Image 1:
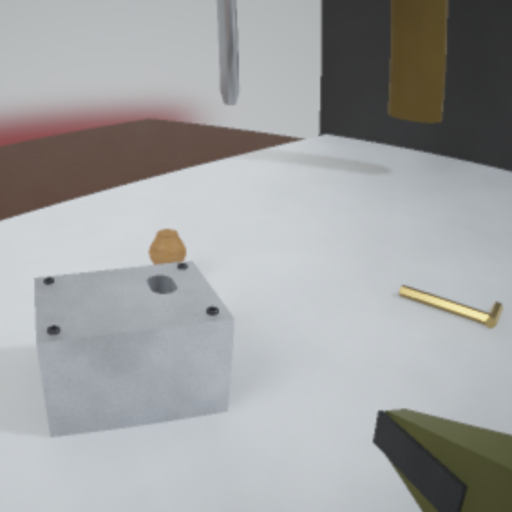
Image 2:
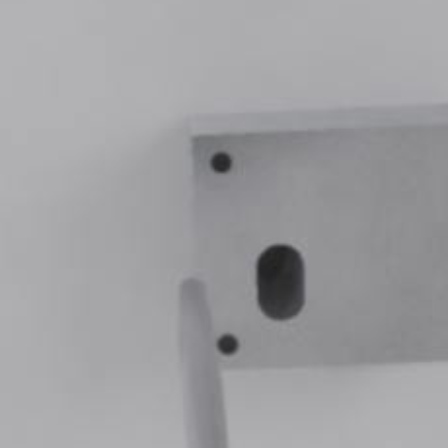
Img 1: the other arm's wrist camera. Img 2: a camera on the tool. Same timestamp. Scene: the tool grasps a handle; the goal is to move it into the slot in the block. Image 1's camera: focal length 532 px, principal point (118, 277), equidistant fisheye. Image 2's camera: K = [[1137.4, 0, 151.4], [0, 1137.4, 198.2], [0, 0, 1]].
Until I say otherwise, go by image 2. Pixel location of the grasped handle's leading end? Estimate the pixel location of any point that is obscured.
(190, 304)
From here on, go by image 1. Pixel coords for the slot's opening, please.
(161, 284)
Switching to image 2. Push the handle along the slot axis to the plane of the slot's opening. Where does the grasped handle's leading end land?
(180, 217)
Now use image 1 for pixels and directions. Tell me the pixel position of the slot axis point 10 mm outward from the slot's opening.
(161, 257)
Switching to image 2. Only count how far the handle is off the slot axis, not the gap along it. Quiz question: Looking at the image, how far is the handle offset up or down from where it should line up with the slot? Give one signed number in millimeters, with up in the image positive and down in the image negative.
+13.0 mm
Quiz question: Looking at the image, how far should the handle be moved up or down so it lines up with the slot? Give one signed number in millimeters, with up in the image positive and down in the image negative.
-13.0 mm
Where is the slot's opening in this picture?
(280, 282)
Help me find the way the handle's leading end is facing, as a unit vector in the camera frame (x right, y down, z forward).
[0.00, -0.21, 0.98]
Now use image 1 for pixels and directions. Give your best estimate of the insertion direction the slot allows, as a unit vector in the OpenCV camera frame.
[0.05, 0.91, 0.41]
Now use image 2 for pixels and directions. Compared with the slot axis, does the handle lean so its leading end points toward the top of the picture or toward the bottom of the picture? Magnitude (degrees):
2.1° up
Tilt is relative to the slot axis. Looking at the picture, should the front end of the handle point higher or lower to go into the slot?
lower
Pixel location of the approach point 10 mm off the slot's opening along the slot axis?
(286, 296)
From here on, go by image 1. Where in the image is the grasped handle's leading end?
(229, 104)
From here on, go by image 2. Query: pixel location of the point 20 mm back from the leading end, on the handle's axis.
(196, 353)
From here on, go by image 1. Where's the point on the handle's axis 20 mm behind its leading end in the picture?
(227, 38)
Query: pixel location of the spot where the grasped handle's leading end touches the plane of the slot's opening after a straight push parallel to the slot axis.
(225, 295)
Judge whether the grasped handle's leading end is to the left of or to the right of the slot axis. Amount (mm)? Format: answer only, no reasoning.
22.2 mm right
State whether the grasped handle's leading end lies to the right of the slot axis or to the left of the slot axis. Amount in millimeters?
22.2 mm right
